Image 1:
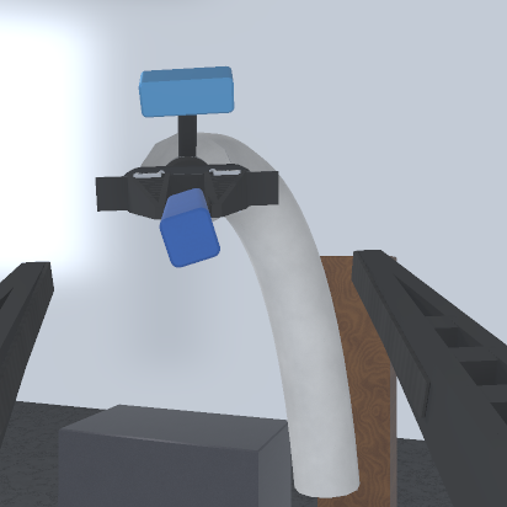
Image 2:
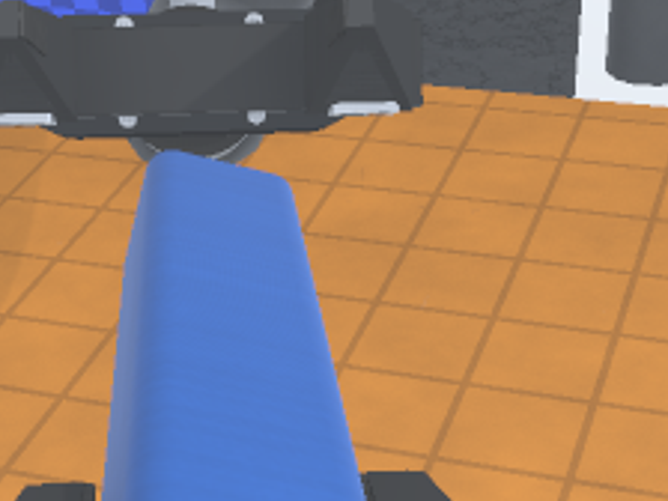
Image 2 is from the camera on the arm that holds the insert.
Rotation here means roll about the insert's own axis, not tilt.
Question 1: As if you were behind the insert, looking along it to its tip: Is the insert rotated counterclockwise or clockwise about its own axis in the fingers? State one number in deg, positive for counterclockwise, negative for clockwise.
-15.5
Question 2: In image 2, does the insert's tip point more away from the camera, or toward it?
Away
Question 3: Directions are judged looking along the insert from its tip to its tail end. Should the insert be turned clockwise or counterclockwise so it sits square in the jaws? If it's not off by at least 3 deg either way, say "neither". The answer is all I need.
Clockwise
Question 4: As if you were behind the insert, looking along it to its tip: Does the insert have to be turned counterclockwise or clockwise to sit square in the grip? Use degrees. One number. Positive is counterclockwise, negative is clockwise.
15.5
